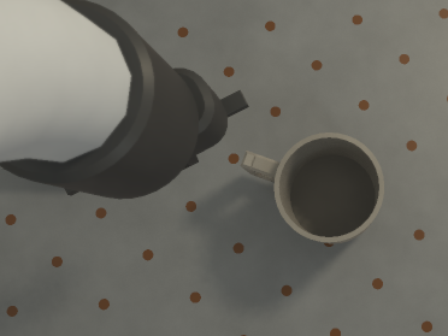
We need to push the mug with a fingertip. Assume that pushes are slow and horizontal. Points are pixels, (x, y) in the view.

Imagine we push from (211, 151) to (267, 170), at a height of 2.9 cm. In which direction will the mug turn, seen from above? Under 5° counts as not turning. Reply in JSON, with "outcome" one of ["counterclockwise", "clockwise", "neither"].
{"outcome": "neither"}

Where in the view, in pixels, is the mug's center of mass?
(323, 190)
